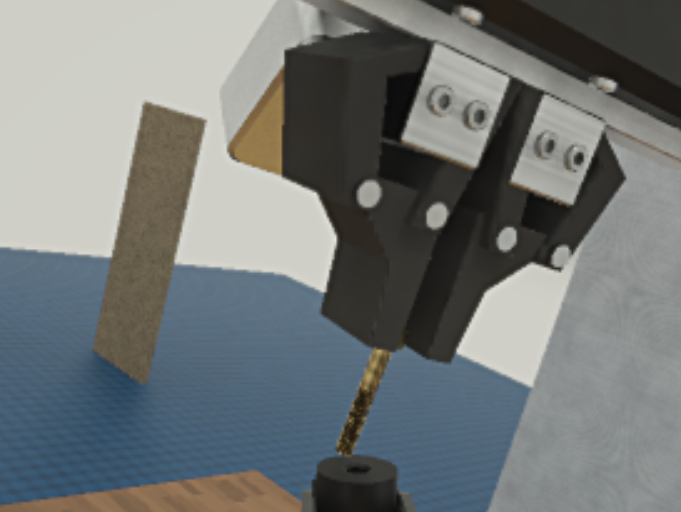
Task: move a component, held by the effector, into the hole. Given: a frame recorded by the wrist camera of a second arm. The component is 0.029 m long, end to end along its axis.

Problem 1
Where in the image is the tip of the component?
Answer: x=343, y=452
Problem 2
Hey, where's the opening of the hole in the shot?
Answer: x=357, y=468
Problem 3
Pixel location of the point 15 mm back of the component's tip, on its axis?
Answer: x=368, y=386
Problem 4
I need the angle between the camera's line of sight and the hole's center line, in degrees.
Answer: 70
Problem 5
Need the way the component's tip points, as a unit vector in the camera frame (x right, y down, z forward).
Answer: [-0.34, 0.92, 0.22]
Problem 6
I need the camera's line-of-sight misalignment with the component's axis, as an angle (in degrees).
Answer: 72
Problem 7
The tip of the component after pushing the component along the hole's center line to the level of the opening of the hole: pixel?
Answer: x=343, y=459
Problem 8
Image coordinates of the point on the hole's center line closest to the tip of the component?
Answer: x=357, y=461
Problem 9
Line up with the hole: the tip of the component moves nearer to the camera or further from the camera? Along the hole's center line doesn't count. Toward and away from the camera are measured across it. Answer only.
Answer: nearer
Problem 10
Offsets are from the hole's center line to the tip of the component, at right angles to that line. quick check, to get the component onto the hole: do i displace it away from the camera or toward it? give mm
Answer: toward the camera, 5 mm
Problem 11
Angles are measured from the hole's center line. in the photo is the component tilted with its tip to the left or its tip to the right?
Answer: left
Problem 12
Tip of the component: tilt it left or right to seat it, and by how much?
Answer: Right by 18°
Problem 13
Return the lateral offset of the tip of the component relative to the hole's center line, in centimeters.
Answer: 0.6
